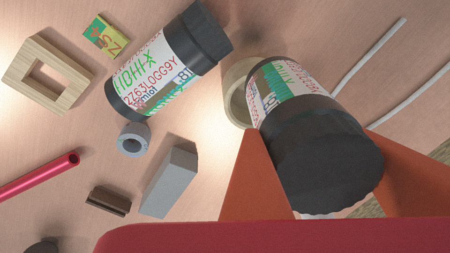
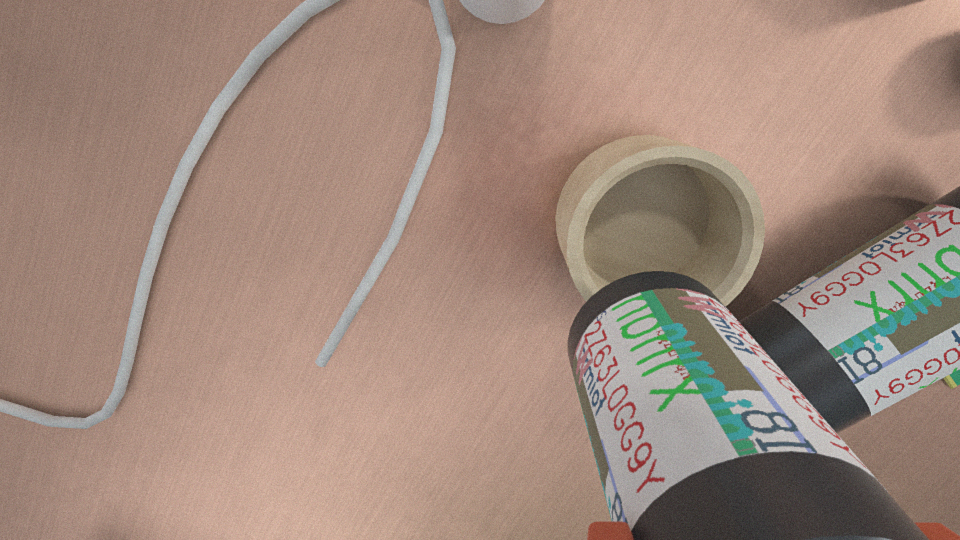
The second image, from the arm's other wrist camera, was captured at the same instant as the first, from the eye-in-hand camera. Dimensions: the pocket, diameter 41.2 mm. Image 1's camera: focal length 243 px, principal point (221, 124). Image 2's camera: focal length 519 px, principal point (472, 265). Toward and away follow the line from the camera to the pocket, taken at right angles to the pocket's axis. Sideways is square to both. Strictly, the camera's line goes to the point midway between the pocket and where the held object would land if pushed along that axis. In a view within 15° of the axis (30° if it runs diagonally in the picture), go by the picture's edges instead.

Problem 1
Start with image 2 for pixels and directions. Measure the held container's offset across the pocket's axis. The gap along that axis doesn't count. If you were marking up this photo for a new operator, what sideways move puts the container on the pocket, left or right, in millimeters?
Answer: Right, 6.1 mm
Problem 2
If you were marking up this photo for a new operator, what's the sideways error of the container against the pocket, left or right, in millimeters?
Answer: Left, 6.1 mm
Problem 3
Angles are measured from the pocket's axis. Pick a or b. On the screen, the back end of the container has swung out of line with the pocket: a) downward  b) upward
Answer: a
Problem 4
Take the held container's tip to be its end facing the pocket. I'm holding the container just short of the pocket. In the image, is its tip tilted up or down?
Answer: Up
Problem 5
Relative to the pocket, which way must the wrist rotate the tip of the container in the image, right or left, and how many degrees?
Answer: Right, 2 degrees
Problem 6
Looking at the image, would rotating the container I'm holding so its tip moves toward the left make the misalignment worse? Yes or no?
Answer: Yes
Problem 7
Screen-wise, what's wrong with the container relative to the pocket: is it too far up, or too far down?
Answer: It's too far down on the screen.
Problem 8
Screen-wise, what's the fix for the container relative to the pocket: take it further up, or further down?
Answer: Take it further up on the screen.
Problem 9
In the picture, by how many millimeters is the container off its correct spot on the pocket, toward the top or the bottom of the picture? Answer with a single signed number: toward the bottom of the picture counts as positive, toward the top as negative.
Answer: +20.9 mm
